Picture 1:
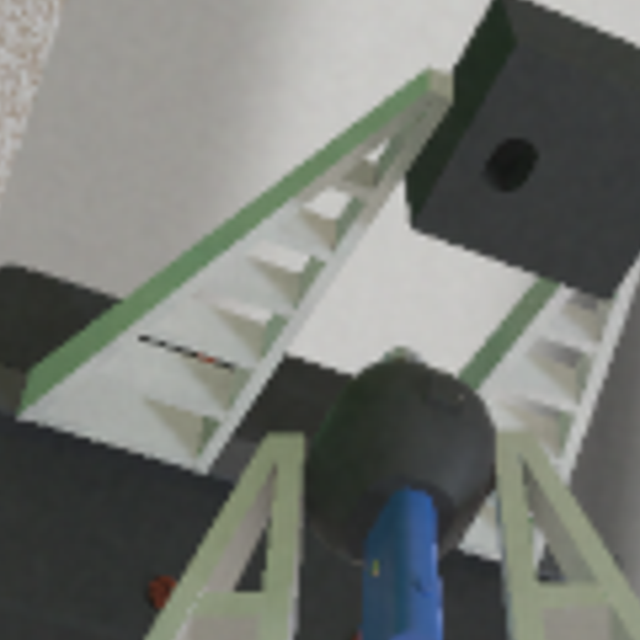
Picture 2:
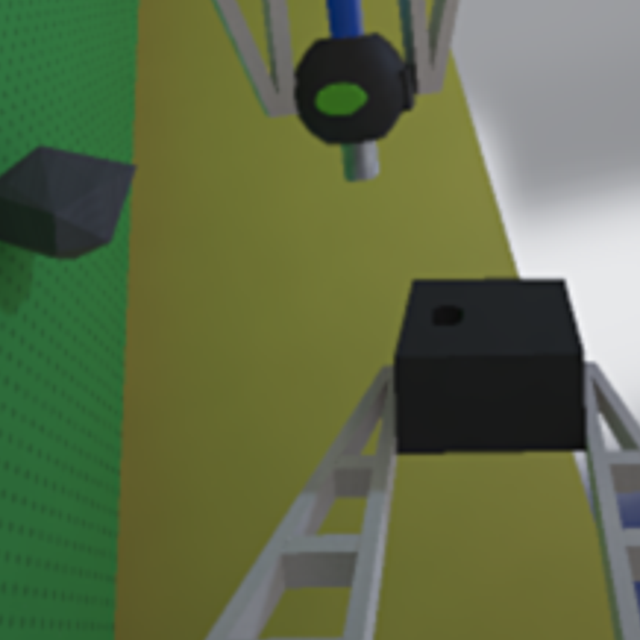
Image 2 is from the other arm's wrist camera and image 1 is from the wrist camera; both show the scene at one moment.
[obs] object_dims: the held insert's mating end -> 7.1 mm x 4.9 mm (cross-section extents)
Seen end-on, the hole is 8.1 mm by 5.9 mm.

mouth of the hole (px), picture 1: [510, 165]
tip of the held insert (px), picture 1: [397, 372]
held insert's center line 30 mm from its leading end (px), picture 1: [399, 598]
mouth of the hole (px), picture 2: [446, 315]
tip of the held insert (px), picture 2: [362, 175]
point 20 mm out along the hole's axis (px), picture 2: [444, 203]
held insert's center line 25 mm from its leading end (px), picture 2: [345, 14]
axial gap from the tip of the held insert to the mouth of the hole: 28.7 mm
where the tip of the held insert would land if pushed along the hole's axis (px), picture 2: [366, 355]
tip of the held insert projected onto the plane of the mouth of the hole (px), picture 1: [381, 216]
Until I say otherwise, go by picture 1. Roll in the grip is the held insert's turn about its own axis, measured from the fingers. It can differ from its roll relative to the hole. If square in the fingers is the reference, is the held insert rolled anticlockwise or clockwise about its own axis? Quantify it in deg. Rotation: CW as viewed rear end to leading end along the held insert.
clockwise, 26°
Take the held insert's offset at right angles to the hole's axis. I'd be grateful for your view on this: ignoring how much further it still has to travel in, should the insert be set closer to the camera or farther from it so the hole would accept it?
closer
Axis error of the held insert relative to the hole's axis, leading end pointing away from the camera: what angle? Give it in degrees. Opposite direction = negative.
+4
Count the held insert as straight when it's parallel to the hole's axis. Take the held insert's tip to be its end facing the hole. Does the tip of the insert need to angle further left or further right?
Further left
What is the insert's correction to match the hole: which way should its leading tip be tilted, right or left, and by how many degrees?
Left, 3 degrees
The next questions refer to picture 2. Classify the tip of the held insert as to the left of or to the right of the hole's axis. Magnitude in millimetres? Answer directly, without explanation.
left, 13.3 mm
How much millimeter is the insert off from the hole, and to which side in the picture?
13.3 mm to the left
